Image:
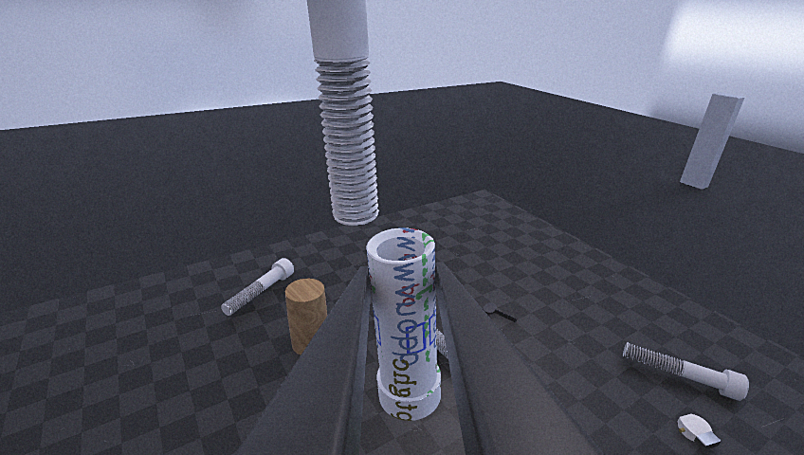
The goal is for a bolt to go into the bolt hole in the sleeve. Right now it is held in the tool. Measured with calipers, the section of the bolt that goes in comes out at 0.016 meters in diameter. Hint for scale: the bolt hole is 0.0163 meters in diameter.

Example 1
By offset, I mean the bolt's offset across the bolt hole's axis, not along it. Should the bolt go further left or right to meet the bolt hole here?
right
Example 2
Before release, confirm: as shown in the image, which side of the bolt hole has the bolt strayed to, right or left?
Left
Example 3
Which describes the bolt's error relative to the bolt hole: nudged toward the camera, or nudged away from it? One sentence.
It's nudged away from the camera.
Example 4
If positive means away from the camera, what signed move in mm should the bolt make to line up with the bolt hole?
-10.4 mm
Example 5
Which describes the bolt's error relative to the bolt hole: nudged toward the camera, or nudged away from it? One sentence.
It's nudged away from the camera.
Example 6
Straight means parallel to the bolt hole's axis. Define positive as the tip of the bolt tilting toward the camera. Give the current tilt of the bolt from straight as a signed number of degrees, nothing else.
-2.4
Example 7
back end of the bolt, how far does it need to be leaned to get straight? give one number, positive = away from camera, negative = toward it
+2.4°
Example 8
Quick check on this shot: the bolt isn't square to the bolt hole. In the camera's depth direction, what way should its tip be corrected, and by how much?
Toward the camera, 2.4°
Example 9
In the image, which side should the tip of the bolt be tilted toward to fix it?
Right
